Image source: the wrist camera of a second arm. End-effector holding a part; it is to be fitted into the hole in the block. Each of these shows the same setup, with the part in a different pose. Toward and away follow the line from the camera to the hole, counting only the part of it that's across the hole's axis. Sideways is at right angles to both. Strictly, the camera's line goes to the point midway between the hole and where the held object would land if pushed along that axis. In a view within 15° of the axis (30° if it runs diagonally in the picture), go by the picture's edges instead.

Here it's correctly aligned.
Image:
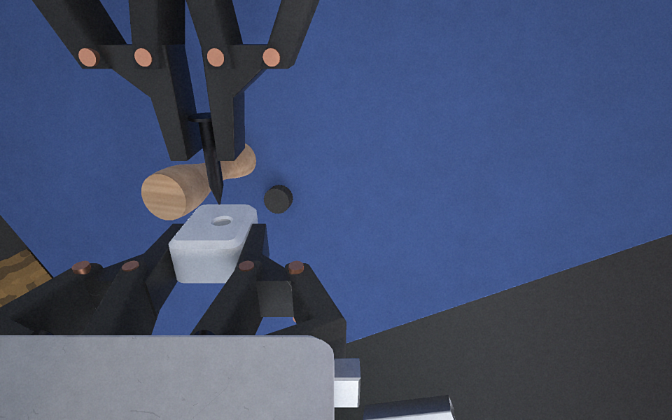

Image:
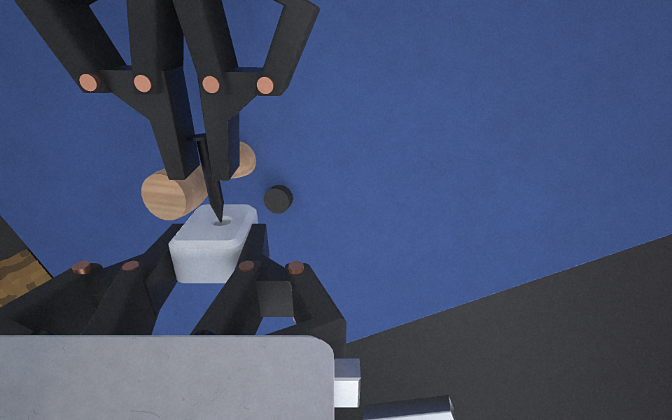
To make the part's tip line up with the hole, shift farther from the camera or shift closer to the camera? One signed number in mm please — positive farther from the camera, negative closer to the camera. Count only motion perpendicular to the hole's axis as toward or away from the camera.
1.2
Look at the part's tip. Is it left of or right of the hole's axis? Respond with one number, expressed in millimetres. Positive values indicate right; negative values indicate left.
-0.5
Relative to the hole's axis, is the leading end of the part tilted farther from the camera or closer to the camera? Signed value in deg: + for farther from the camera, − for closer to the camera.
-6
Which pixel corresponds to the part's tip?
(220, 221)
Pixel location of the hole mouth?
(222, 220)
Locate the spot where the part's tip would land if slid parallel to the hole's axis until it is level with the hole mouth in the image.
(221, 222)

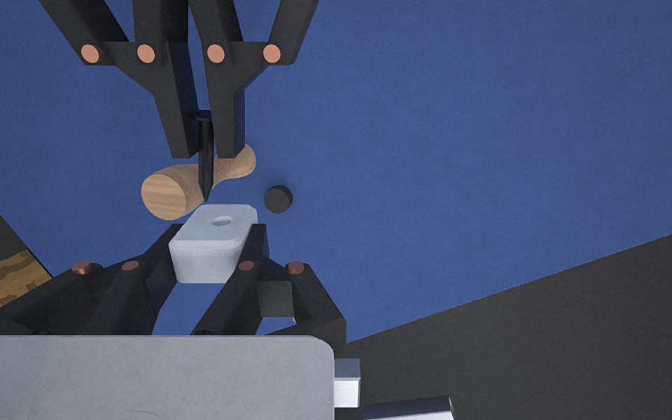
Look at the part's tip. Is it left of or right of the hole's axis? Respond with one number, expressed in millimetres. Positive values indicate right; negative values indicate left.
-4.4
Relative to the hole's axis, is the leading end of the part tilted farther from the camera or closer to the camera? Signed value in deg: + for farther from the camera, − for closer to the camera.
4
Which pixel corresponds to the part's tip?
(205, 201)
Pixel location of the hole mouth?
(222, 220)
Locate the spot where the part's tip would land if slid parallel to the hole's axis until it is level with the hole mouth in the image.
(209, 221)

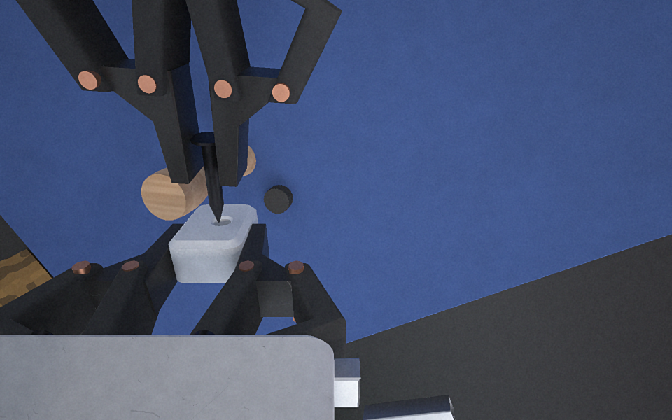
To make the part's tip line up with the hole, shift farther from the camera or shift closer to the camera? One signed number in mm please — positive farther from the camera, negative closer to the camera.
3.2
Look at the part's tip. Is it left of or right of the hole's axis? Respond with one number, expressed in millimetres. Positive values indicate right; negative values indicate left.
-1.1
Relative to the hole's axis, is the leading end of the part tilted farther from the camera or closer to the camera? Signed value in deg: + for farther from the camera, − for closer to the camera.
5
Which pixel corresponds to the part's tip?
(218, 221)
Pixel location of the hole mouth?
(222, 220)
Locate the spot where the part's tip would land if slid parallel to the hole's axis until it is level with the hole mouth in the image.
(219, 225)

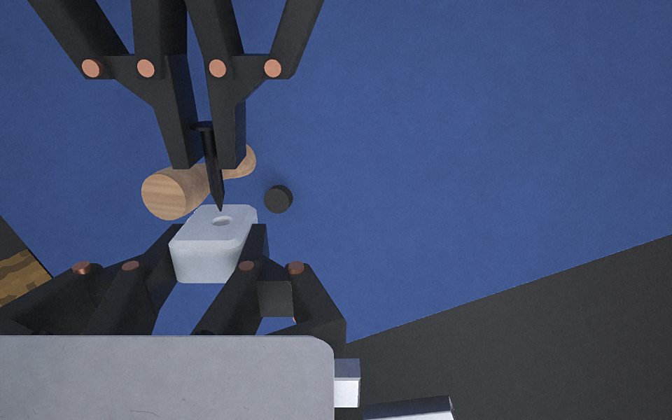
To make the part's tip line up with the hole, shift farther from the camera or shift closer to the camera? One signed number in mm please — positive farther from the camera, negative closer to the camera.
0.2
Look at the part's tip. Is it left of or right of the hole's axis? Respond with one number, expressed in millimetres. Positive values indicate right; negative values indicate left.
0.0
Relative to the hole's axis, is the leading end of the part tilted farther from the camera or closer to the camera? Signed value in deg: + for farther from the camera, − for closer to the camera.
0
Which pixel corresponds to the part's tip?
(220, 211)
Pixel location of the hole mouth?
(222, 220)
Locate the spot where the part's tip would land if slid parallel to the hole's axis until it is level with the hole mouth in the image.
(222, 221)

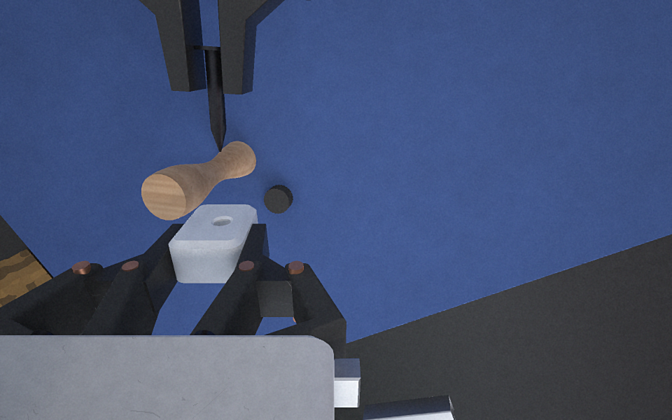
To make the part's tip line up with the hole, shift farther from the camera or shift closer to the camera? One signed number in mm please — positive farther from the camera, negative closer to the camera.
3.1
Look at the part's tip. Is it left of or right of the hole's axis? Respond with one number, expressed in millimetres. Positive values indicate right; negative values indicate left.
2.9
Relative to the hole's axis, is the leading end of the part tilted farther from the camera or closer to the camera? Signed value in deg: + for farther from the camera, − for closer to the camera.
-2
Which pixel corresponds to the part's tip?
(220, 151)
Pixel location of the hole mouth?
(222, 220)
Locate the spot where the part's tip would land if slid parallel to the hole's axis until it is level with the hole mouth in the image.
(230, 223)

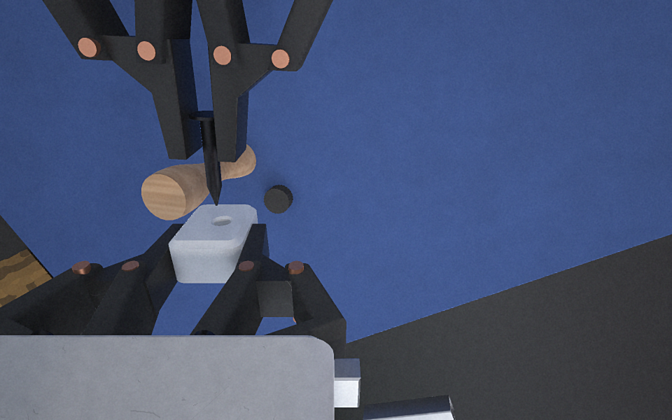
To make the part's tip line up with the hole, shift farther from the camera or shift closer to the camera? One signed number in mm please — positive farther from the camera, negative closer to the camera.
3.4
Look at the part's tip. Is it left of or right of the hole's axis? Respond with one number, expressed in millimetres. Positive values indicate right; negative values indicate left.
-1.0
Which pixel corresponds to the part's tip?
(216, 205)
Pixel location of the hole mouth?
(222, 220)
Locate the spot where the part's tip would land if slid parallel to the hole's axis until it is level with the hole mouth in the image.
(219, 225)

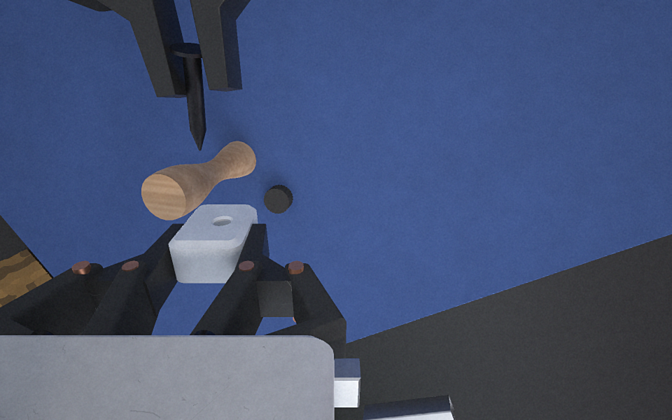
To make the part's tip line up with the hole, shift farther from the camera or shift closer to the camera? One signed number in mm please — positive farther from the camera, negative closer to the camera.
1.8
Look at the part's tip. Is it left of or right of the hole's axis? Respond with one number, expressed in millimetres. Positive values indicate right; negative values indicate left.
-3.4
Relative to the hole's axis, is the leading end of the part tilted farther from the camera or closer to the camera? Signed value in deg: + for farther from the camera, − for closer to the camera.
14
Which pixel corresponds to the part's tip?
(199, 150)
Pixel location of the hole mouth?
(222, 220)
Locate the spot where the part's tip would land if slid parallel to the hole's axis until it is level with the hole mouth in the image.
(212, 224)
